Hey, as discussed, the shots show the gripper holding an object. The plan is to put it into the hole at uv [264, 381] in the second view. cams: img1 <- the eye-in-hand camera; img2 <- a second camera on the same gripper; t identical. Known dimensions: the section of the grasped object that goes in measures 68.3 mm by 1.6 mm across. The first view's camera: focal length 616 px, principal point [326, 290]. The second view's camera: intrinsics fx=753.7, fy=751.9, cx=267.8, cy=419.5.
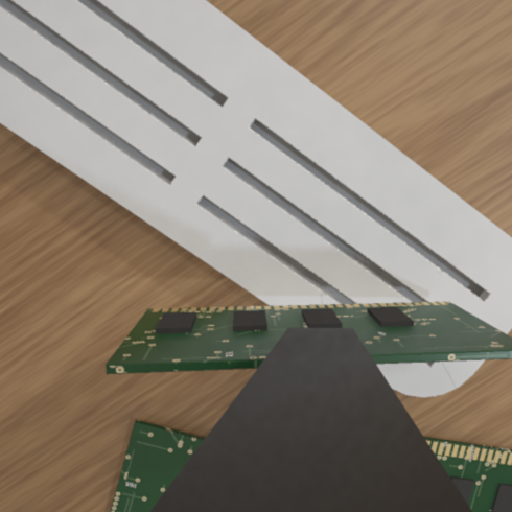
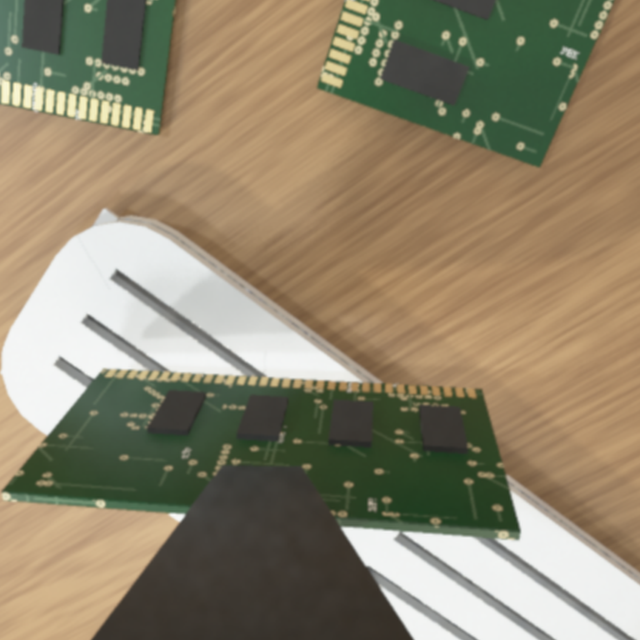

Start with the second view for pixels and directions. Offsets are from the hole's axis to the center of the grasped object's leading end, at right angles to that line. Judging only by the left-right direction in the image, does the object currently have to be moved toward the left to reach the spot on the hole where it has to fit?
Yes
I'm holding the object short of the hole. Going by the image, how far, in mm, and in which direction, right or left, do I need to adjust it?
4.2 mm, left
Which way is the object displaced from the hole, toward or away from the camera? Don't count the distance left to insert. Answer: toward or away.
toward
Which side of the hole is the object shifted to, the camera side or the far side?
The camera side, 3.6 mm.
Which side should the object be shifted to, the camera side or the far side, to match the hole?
The far side, 3.6 mm.
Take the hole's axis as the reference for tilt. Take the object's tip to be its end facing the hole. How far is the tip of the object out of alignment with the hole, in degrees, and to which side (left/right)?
4 degrees, right
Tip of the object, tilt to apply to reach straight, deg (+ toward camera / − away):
-6°
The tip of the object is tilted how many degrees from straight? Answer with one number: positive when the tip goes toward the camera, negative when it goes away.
+6°
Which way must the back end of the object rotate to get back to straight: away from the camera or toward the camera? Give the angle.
Toward the camera, 6°
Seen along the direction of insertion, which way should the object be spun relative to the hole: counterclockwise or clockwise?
It should be spun clockwise.
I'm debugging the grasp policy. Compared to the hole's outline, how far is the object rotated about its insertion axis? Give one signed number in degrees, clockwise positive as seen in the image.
-36°
